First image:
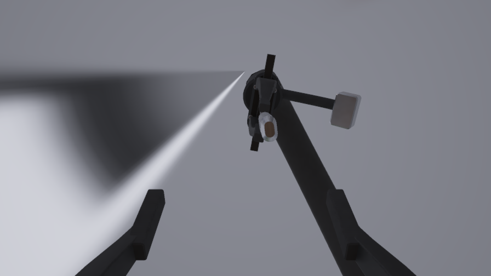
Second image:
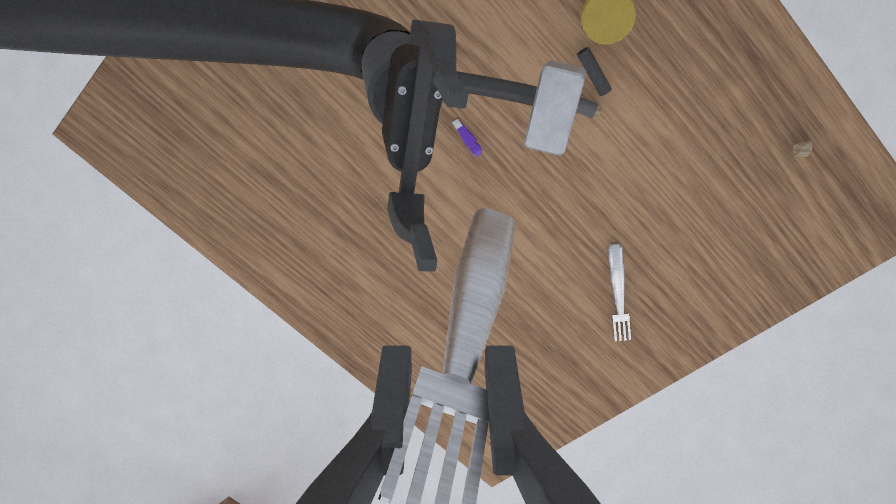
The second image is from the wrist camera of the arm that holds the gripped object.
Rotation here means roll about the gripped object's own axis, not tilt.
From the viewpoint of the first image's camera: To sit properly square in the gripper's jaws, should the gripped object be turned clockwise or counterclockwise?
clockwise

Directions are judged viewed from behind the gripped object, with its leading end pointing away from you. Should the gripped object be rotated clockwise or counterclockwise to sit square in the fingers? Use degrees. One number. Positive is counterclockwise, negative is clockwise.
+17

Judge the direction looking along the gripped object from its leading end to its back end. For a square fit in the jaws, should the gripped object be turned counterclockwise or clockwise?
clockwise

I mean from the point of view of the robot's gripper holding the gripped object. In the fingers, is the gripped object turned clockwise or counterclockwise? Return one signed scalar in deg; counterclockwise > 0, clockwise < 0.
-17

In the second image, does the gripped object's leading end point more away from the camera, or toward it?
away
